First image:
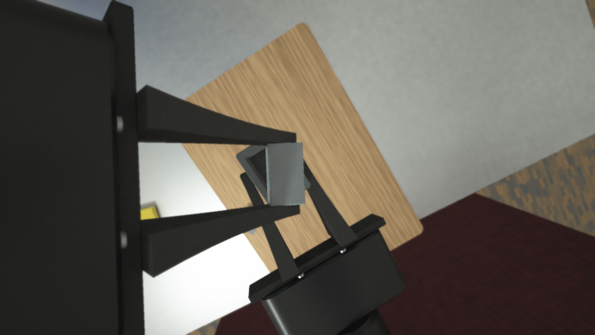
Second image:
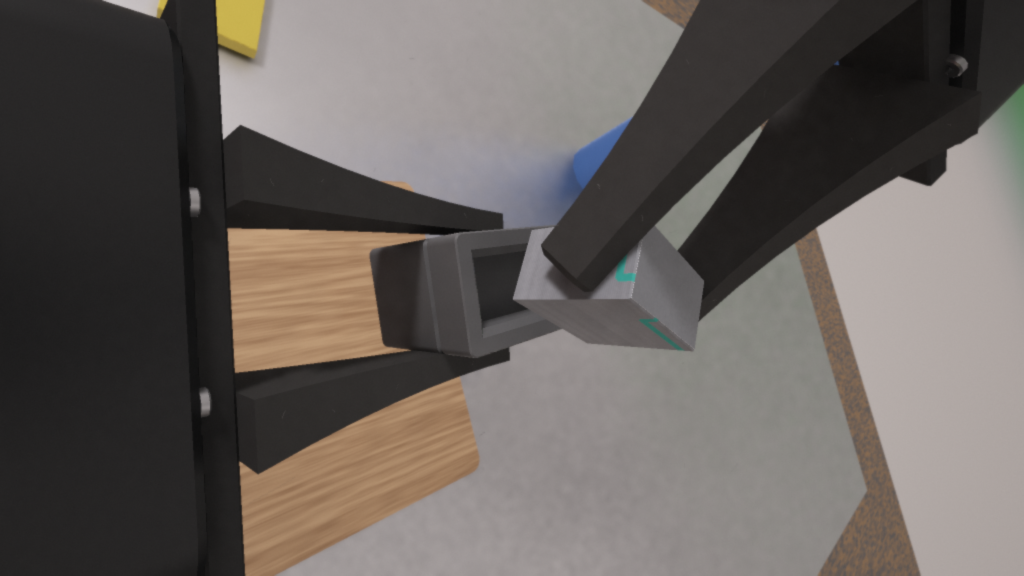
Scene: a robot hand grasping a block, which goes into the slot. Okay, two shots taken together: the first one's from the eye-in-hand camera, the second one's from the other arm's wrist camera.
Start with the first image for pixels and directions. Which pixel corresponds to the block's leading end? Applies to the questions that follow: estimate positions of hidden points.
(281, 173)

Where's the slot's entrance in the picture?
(274, 171)

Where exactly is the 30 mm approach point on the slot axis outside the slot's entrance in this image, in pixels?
(278, 172)

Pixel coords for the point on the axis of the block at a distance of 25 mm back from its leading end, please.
(286, 174)

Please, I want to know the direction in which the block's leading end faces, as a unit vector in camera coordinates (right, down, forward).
[-0.16, 0.02, 0.99]

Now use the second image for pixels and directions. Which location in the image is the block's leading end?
(560, 290)

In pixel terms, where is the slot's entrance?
(526, 284)

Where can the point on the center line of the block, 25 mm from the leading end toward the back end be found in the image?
(657, 288)

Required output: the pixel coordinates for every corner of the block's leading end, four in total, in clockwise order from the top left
(531, 232), (597, 284), (585, 341), (513, 298)

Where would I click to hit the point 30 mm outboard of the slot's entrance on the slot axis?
(624, 279)

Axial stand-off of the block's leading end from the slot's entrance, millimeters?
13.5 mm

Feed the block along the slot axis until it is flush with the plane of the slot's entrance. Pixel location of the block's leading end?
(520, 291)

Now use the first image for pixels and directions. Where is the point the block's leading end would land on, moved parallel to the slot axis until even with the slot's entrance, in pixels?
(278, 172)

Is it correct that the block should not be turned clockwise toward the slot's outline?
Yes

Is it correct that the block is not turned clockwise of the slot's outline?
No

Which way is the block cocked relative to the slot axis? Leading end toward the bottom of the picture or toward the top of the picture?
Down

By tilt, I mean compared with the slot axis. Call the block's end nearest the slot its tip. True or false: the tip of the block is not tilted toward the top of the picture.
True

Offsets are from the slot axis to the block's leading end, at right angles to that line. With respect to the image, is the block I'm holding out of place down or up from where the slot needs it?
down

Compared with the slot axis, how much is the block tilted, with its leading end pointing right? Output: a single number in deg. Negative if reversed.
0

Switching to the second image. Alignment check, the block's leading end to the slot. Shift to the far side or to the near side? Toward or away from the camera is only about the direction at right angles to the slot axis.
Far side
